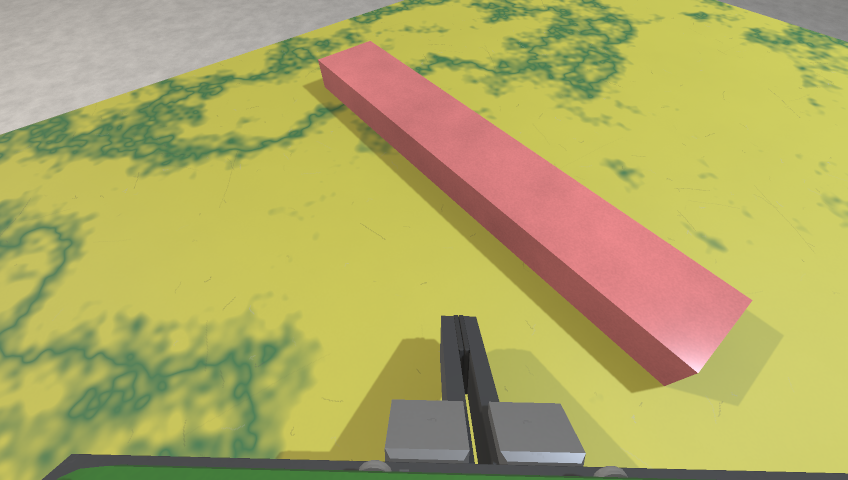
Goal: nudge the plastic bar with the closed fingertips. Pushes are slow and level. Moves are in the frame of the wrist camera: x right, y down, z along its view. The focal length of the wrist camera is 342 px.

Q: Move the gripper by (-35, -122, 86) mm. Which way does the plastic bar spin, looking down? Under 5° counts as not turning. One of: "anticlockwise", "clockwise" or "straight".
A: clockwise
